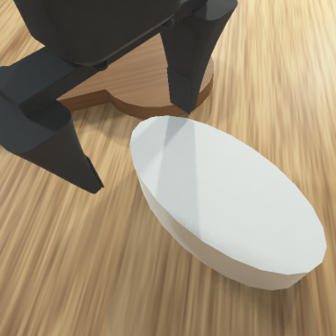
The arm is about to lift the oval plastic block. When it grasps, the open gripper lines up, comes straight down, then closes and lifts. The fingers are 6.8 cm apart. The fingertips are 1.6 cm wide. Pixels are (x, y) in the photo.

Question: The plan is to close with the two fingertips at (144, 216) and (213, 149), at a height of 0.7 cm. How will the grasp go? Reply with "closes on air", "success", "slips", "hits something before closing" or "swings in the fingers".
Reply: success
